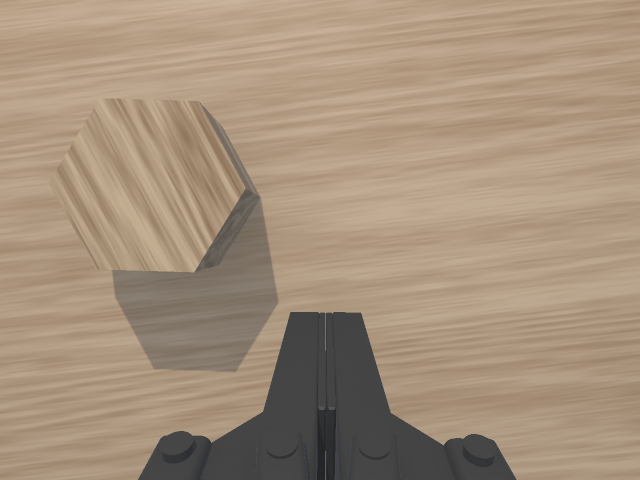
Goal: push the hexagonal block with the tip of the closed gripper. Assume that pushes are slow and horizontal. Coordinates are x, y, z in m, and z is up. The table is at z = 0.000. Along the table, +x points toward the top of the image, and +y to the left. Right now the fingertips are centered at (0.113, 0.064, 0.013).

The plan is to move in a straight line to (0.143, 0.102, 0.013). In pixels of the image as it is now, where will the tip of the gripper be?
(178, 229)

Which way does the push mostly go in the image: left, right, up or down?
left

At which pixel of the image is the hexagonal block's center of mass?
(166, 190)

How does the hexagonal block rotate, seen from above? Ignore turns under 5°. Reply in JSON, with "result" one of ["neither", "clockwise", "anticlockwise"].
{"result": "clockwise"}
